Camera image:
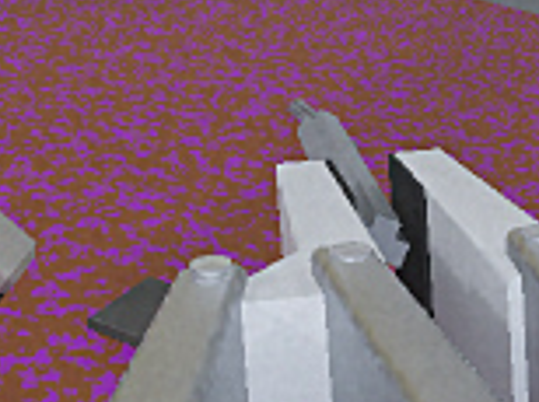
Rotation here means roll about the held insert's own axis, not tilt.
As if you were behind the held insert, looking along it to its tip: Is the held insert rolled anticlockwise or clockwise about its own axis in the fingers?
Clockwise
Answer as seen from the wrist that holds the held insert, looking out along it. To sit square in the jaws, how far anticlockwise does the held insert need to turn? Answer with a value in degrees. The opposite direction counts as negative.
27
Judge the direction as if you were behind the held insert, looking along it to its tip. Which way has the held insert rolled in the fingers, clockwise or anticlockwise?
Clockwise
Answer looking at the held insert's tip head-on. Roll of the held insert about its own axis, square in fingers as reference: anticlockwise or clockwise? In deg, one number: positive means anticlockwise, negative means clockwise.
27
